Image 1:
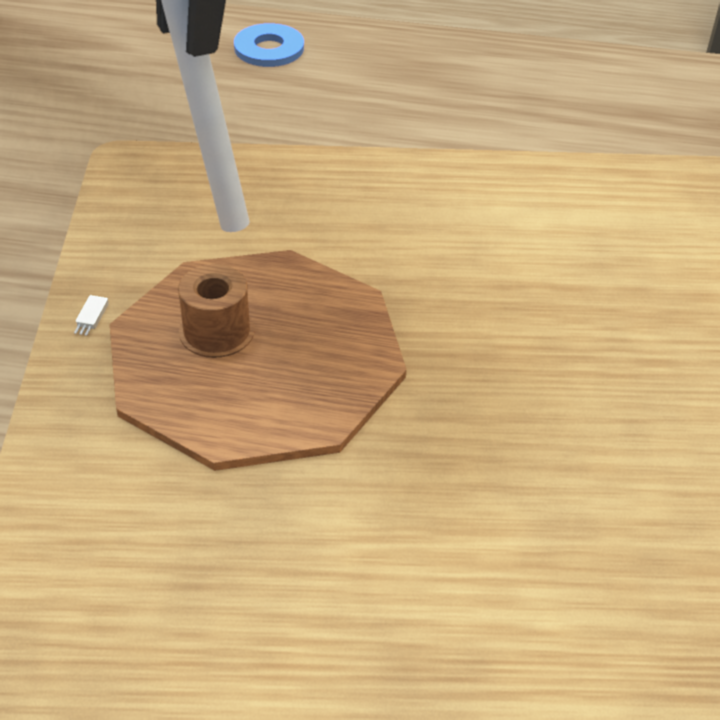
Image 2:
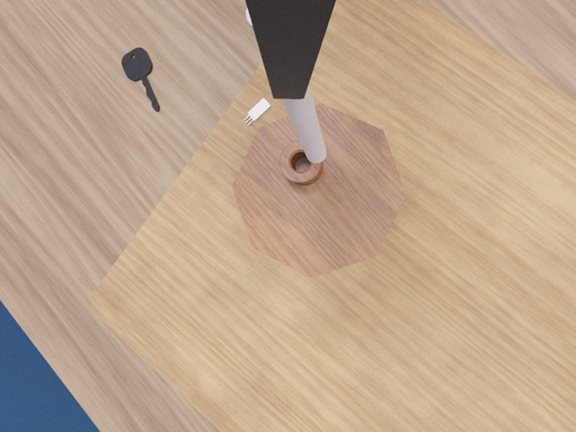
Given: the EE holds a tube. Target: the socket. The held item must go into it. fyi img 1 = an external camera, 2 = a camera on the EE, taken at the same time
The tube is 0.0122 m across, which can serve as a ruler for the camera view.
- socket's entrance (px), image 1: [212, 286]
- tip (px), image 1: [235, 224]
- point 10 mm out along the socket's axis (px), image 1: [211, 268]
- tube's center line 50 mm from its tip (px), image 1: [207, 116]
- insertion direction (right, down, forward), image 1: [-0.02, 0.70, 0.71]
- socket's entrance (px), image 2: [300, 161]
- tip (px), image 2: [316, 153]
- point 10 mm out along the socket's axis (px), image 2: [298, 158]
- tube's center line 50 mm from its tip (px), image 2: [302, 112]
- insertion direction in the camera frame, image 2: [0.16, 0.00, 0.99]
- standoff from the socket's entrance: 0.0278 m
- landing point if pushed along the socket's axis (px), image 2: [319, 161]
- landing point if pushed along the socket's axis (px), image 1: [238, 274]
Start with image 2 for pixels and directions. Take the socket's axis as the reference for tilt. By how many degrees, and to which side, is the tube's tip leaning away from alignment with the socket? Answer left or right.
4 degrees, right
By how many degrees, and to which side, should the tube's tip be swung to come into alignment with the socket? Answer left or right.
4 degrees, left
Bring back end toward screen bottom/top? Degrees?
Toward screen bottom, 11°
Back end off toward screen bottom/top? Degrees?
Toward screen top, 11°
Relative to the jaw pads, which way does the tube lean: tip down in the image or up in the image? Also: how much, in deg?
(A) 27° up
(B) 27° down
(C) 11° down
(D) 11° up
C
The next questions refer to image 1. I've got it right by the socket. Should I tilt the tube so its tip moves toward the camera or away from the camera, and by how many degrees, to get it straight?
Tip away from the camera, 8°
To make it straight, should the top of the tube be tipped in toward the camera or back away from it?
It should be tipped 8 degrees in toward the camera.
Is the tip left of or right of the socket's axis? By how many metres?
right, 0.0115 m
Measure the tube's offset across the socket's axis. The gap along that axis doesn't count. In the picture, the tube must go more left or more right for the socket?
More left
